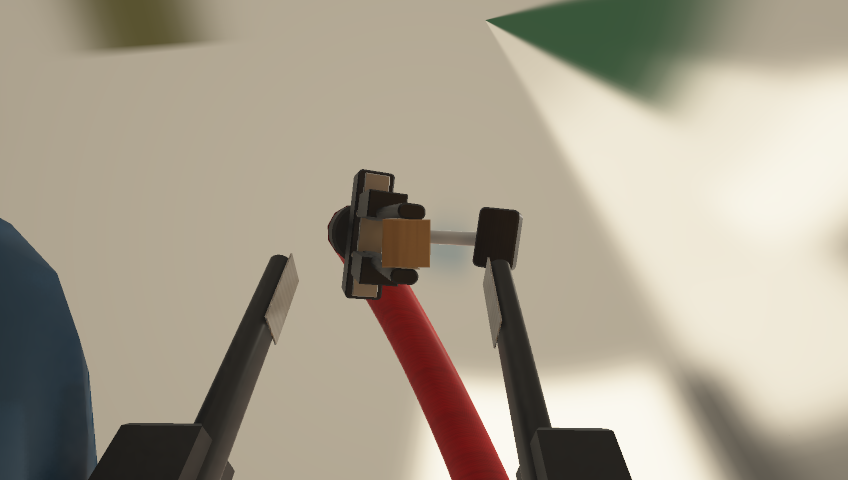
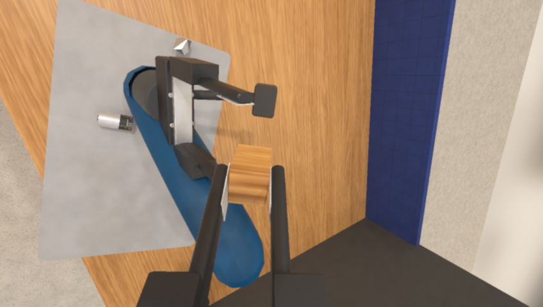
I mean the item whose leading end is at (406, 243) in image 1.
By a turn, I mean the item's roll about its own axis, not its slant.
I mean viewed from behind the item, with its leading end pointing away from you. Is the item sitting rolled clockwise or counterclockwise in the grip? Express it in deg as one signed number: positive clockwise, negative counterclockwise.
6
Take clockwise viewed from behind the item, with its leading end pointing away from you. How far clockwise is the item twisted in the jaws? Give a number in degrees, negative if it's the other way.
6
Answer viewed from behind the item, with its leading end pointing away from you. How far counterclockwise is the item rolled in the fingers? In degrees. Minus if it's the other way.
-6
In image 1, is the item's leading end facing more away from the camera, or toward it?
Toward
